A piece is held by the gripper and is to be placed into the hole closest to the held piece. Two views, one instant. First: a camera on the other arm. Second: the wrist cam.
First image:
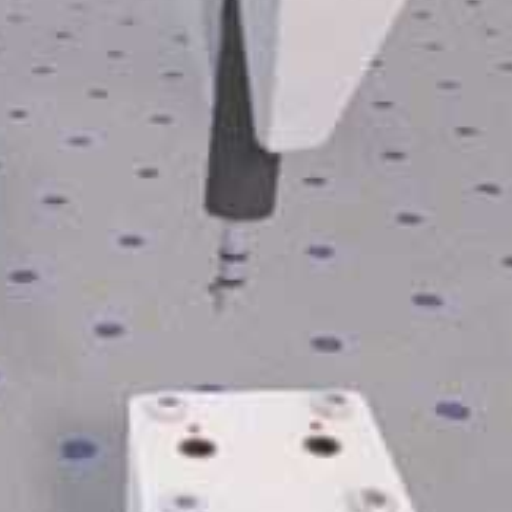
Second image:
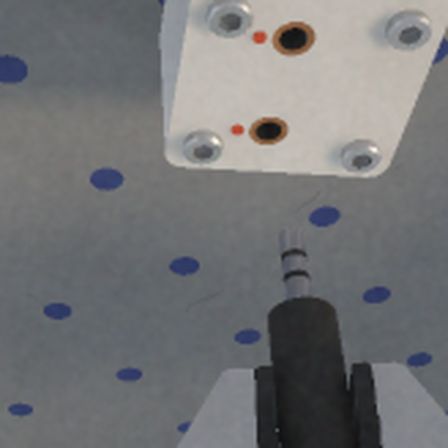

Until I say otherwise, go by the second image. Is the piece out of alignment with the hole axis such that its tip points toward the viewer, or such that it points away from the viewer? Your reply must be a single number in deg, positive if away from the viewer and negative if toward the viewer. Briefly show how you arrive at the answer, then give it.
If it were straight, the piece would be seen about 52° from end-on
It's seen about 50° from end-on
Its tail end leans 52 - 50 = 2° toward the viewer, so its tip points away from the viewer
=> 2
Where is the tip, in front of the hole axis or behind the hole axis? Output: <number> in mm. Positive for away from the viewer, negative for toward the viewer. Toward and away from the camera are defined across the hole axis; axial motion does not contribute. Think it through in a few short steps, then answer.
The second image: tip at (290, 233), hole at (268, 131)
The first image: tip at (227, 311), hole at (197, 448)
Let g be the gap along the axis, d the offset away from the second image's camera, and s the offset to the right in the second image
s ≈ 1.0 mm
In the second image it looks 14.2 mm out along the axis: 0.72 g + 0.7 d = 14.2
In the first image it looks 18.3 mm out along the axis: 0.83 g - 0.25 d - 0.5 s = 18.3
Solving: g = 22.0 mm, d = -2.3 mm
=> -2.3
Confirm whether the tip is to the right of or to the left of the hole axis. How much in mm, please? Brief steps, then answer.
Tip at (290, 233), hole at (268, 131)
Gap along the axis ≈ 22.0 mm
Pushed straight in, it lands at (273, 119)
Its miss has a component of 6.4 px to the right
Scale that way ≈ 6.62 px/mm
Offset = 6.4 / 6.62 = 1.0 mm
=> right, 1.0 mm
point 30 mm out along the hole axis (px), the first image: (213, 254)
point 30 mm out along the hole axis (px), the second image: (292, 291)
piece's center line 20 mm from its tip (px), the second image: (307, 358)
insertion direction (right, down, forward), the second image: [-0.05, -0.74, 0.67]
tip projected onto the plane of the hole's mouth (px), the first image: (214, 448)
